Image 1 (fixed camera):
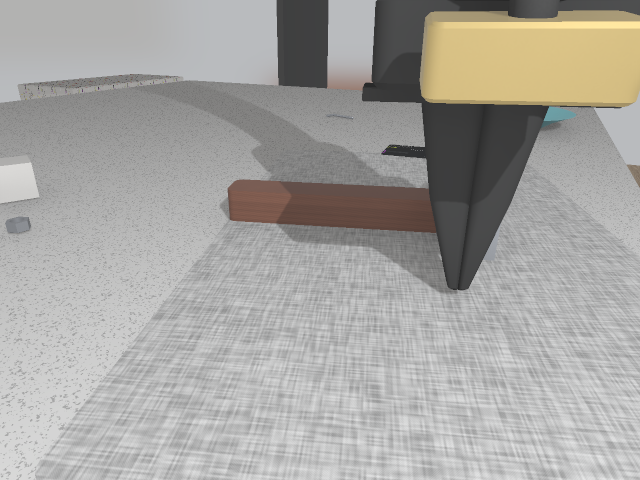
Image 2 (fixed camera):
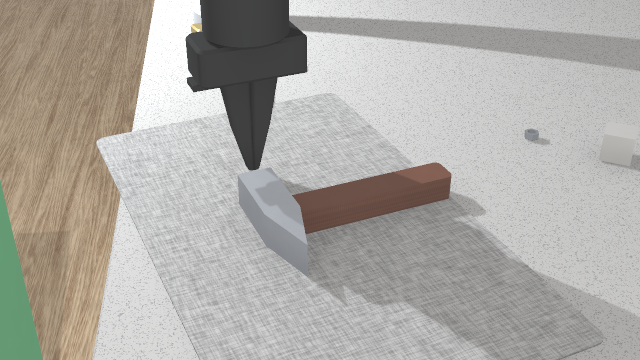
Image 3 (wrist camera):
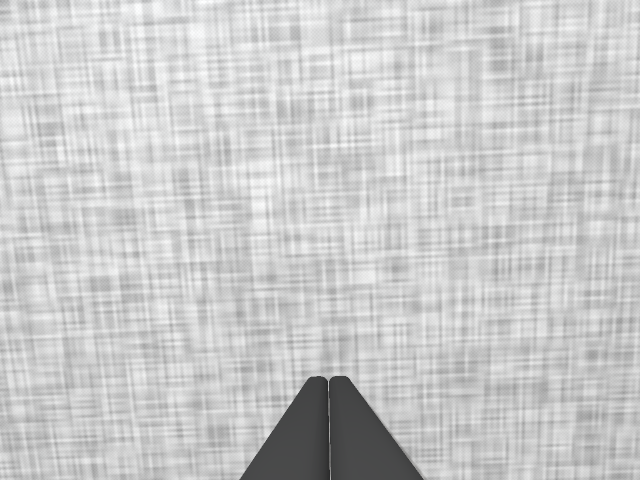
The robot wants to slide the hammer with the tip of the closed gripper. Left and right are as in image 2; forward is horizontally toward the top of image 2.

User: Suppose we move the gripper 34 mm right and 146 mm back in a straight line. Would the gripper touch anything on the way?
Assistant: Yes
